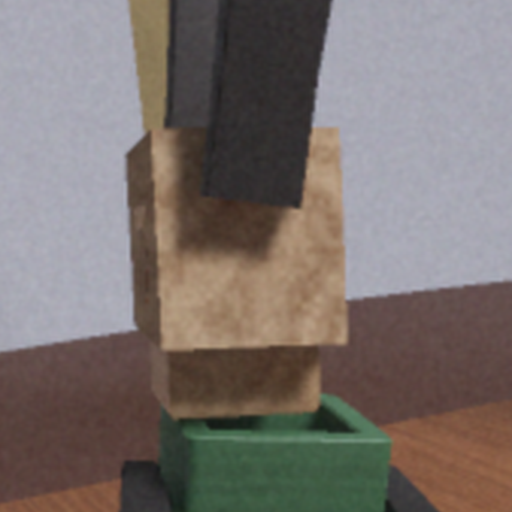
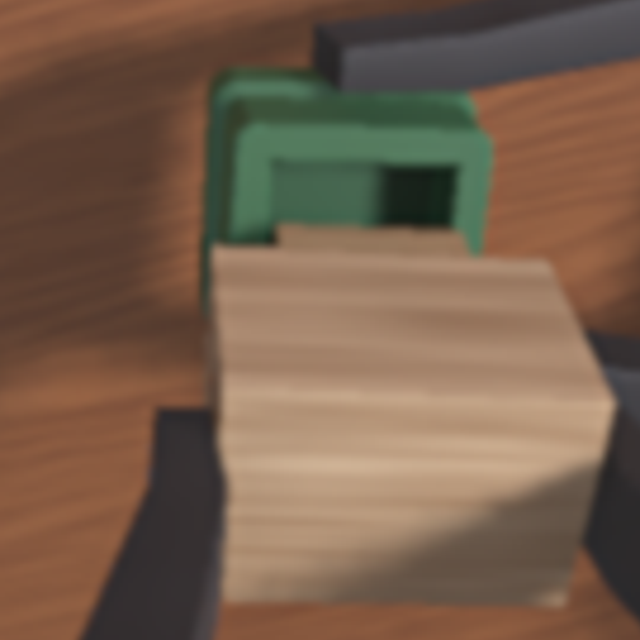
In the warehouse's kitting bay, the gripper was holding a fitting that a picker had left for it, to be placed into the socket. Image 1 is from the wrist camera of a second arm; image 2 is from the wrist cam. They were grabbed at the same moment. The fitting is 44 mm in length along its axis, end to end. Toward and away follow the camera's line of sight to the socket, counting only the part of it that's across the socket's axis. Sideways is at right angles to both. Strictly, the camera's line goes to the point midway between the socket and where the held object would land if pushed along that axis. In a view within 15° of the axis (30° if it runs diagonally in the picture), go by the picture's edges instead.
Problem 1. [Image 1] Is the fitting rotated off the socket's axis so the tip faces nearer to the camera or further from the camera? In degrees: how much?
Nearer, 2 degrees

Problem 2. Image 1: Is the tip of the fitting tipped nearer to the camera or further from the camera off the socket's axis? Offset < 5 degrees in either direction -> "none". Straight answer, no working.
none
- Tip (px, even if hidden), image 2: (360, 307)
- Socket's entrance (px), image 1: (269, 412)
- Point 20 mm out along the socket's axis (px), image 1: (276, 297)
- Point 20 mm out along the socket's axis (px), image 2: (388, 318)
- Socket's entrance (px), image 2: (358, 253)
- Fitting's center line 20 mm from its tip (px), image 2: (379, 386)

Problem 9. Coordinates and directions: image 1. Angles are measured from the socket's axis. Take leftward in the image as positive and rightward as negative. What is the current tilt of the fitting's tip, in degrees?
-5°

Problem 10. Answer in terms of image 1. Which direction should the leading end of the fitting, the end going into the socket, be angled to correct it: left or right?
left

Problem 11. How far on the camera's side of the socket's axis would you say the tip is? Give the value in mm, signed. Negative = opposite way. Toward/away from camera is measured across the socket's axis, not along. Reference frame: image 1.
2.2

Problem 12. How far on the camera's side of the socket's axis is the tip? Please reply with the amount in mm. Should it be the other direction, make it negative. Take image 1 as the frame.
2.2

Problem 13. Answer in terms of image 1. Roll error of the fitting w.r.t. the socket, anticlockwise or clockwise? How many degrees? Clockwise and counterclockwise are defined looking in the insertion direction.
0 degrees
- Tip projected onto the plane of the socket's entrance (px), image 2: (357, 301)
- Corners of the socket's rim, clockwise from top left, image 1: (188, 395), (318, 398), (359, 432), (211, 429)
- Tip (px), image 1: (231, 403)

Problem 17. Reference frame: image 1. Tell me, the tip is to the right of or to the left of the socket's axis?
Left

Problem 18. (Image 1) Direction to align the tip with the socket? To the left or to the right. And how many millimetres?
Right, 6.8 mm
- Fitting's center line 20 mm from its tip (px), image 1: (227, 286)
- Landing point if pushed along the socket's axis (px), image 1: (230, 412)
